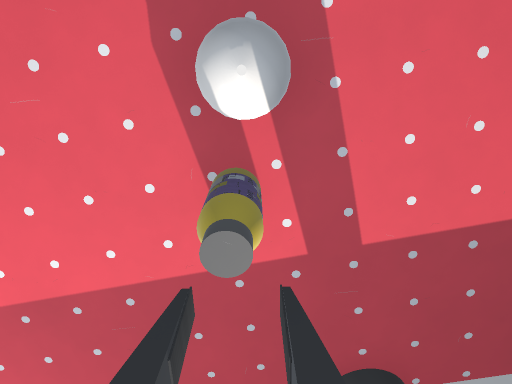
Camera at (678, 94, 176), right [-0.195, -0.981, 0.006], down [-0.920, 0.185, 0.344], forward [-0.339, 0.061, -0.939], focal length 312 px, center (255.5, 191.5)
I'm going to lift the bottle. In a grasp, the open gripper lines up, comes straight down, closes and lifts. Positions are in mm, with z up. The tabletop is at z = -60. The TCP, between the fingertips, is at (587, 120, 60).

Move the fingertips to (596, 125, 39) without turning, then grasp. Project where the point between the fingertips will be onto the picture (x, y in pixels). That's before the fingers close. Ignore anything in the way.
(225, 258)

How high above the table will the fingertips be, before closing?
99 mm

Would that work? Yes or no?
No
